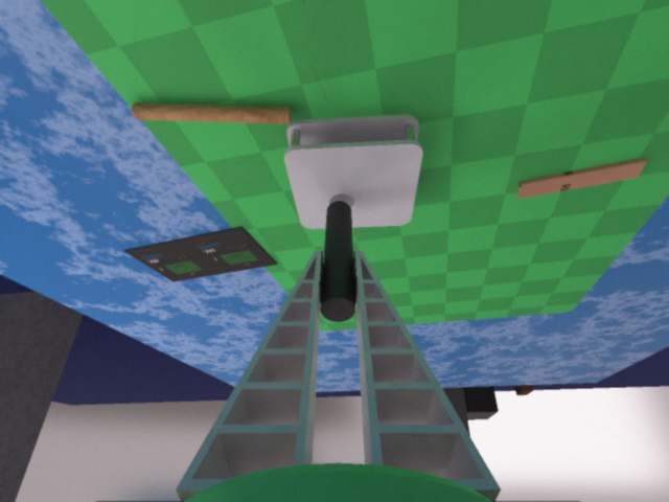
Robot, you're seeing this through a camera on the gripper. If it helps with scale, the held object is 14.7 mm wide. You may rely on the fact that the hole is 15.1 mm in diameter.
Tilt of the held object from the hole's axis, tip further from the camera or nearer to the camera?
further
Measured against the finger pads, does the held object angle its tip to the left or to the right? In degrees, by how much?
0°
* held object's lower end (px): [339, 211]
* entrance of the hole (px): [342, 202]
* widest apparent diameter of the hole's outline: 25 px
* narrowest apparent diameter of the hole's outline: 16 px
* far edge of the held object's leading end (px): [339, 222]
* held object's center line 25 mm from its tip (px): [338, 236]
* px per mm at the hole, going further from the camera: 1.1
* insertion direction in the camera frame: [0.00, -0.87, 0.50]
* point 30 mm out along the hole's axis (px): [342, 244]
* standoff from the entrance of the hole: 8.4 mm
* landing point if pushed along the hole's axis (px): [339, 200]
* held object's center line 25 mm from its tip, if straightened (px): [339, 248]
